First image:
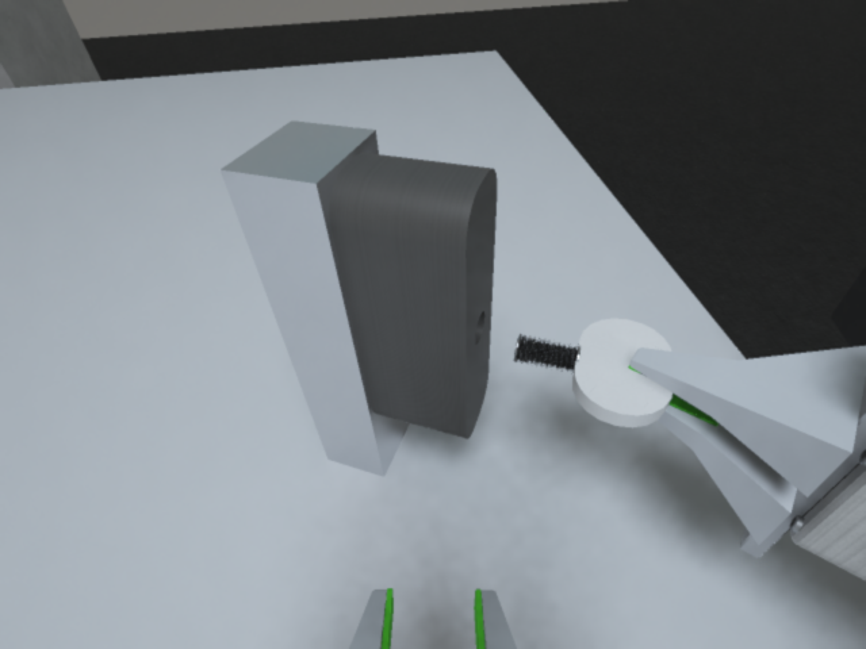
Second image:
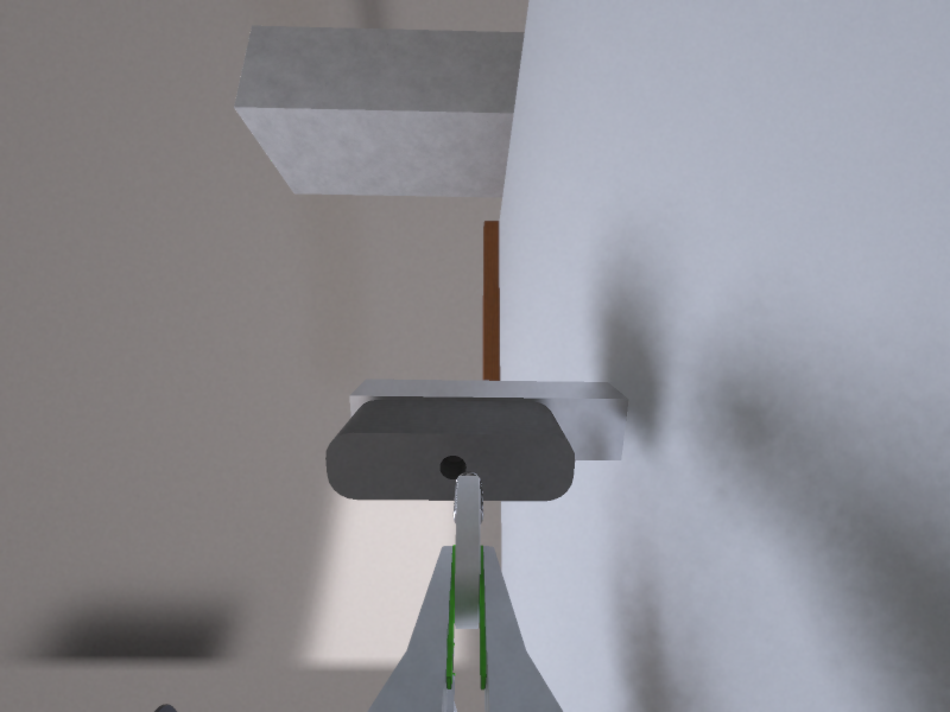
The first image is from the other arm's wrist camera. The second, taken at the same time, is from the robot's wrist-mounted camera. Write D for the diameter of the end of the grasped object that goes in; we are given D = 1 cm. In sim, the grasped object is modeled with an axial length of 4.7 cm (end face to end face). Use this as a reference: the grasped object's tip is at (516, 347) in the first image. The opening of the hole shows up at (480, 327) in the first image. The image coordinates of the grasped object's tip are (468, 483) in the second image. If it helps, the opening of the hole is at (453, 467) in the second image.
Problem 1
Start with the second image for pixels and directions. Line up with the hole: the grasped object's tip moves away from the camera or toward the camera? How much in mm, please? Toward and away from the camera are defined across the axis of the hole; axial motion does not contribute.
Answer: Away, 1 mm

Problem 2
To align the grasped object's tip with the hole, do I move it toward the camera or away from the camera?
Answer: Away

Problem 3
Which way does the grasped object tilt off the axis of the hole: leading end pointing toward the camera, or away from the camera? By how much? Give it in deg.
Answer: Away, 1°

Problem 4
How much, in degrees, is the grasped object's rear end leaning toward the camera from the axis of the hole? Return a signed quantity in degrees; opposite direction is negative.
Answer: 1
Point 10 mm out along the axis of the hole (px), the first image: (510, 334)
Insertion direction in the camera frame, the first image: [-0.94, -0.21, 0.26]
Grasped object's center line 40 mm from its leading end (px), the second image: (467, 567)
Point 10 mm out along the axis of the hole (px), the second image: (451, 481)
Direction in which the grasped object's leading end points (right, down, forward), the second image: [-0.01, -0.21, 0.98]
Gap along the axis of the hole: 12 mm
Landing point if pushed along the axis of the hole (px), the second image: (469, 465)
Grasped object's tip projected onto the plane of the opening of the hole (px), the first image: (480, 339)

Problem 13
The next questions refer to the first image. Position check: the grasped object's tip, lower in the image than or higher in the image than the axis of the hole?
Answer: Lower

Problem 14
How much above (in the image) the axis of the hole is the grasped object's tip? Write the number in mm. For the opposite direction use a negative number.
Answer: -4
